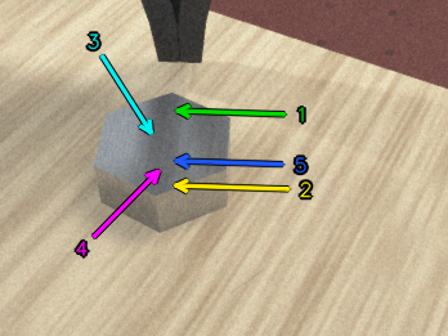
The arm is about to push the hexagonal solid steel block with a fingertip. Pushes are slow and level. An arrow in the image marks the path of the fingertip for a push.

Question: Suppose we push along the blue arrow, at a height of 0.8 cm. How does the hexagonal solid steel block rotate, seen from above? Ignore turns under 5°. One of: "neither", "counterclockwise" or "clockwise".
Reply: neither
